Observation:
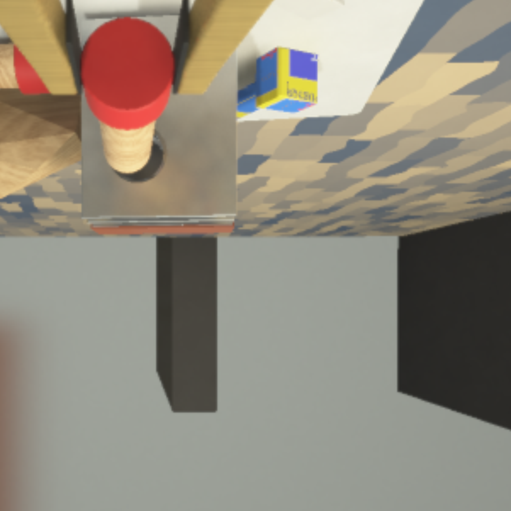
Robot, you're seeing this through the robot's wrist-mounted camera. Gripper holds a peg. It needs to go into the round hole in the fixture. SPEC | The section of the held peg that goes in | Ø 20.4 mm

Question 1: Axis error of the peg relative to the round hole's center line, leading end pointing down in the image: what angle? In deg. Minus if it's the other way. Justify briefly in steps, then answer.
Leading end at (127, 149)
50 mm back along its center line: (127, 114)
If it were straight, that would be at (112, 116)
The difference has a component of 1.0 px up in the image
At about 2.8 px/mm, that's 1.0 / 2.8 = 0.4 mm
Its rear end leans asin(0.4 / 50) = 0° that way
Answer: 0
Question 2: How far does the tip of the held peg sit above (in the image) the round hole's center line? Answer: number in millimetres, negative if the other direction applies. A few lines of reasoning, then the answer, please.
Leading end at (127, 149), round hole at (137, 153)
Gap along the axis ≈ 1.3 mm
Pushed straight in, it lands at (127, 150)
Its miss has a component of 3.5 px up in the image
Scale that way ≈ 2.28 px/mm
Offset = 3.5 / 2.28 = 1.5 mm
Answer: 1.5
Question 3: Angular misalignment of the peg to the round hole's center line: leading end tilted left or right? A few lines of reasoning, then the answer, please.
Leading end at (127, 149)
50 mm back along its center line: (127, 114)
If it were straight, that would be at (112, 116)
The difference has a component of 15.2 px right
At about 2.78 px/mm, that's 15.2 / 2.78 = 5.5 mm
Its rear end leans asin(5.5 / 50) = 6° that way, so its leading end points left
Answer: left
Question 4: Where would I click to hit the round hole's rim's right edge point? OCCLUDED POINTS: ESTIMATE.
(163, 152)
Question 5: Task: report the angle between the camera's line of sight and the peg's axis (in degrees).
14
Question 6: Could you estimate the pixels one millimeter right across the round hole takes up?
2.3
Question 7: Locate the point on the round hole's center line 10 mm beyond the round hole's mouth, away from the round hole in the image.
(135, 147)
